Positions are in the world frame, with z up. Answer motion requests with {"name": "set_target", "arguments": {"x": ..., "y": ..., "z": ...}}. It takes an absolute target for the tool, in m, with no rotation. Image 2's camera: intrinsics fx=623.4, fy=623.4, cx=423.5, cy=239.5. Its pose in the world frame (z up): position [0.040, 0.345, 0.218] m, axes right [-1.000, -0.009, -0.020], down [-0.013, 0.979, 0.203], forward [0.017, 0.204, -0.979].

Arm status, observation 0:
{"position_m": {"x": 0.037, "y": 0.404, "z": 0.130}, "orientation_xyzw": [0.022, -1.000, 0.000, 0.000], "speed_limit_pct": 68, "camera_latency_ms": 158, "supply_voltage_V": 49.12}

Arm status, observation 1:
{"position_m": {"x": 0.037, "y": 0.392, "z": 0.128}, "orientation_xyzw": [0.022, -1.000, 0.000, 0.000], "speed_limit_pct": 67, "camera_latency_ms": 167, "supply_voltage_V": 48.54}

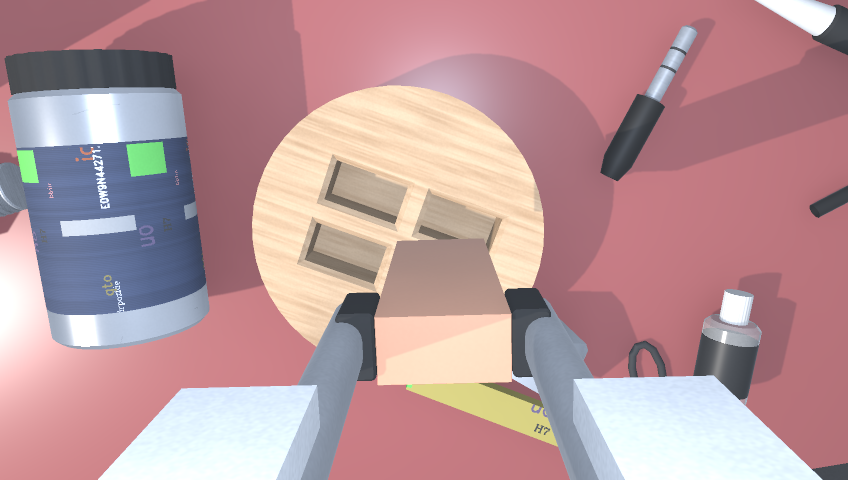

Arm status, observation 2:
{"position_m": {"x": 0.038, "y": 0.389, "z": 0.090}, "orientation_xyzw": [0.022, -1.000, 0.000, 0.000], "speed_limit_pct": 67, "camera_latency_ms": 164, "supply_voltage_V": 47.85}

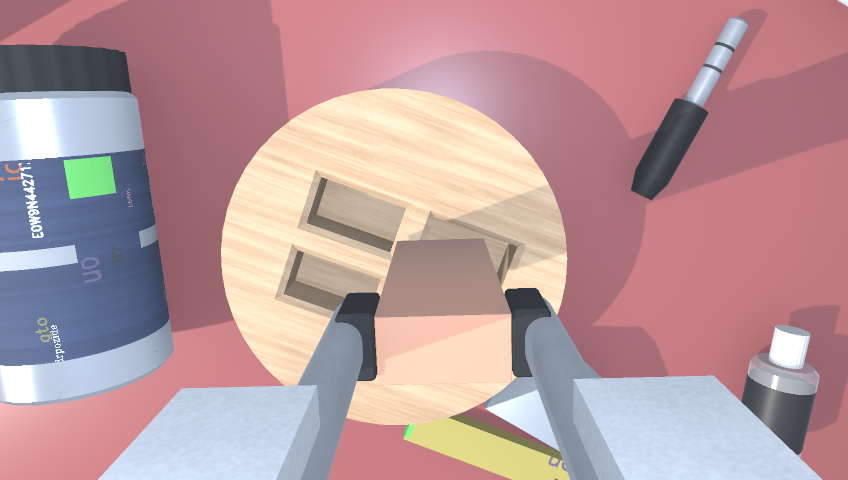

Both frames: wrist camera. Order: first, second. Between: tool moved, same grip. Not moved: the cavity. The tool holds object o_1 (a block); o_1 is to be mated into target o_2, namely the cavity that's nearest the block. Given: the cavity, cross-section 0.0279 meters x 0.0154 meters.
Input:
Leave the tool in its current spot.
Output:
{"name": "set_target", "arguments": {"x": 0.038, "y": 0.389, "z": 0.090}}
